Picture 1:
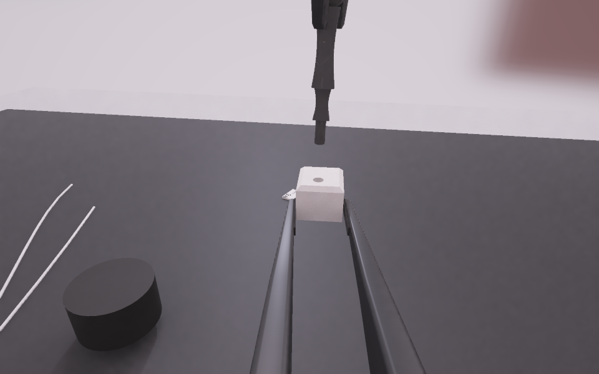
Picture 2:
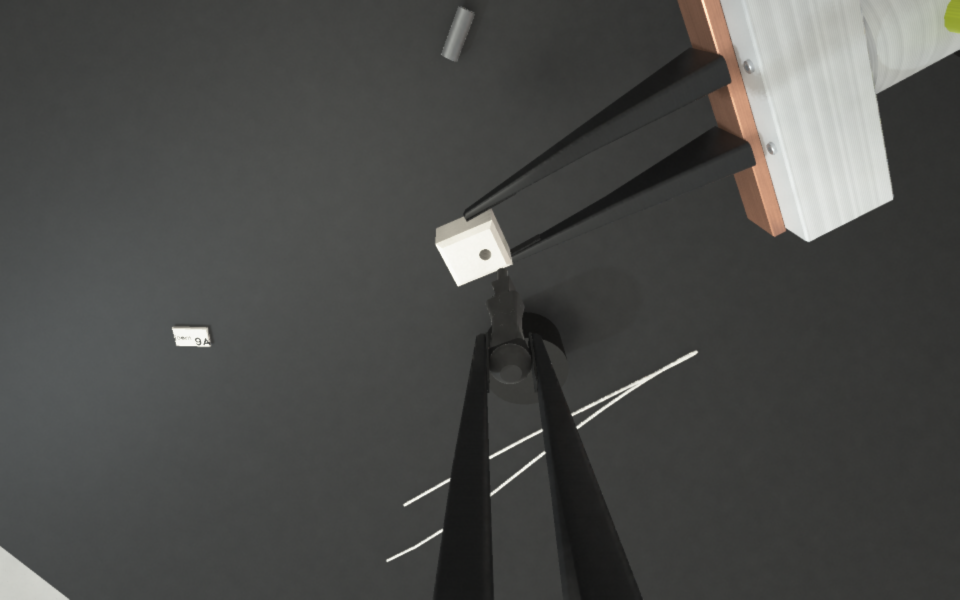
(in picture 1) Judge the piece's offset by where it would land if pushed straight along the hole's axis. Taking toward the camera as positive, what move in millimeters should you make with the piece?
-6 mm

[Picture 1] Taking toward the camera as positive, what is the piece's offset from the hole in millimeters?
6 mm

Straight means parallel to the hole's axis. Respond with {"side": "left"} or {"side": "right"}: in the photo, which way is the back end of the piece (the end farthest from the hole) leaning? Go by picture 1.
{"side": "right"}
